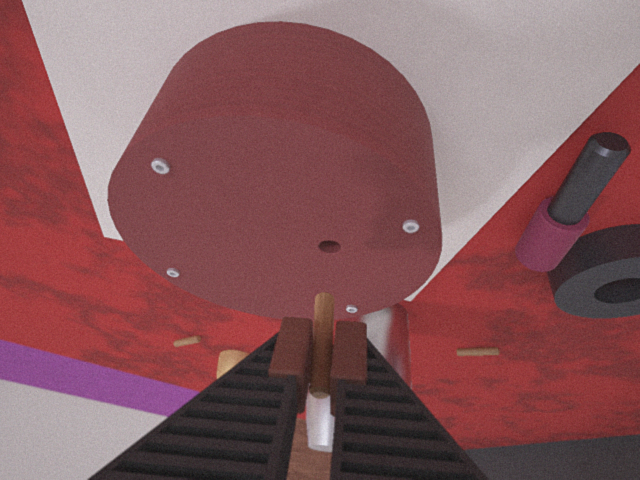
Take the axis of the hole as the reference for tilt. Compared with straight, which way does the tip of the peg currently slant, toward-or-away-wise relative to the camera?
Away from the camera
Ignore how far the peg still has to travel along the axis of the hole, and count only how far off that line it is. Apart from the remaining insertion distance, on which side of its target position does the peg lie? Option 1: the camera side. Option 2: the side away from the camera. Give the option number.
1
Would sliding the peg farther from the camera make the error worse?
No
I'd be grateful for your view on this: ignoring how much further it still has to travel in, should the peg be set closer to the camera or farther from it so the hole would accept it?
farther
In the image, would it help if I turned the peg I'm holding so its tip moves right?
Yes
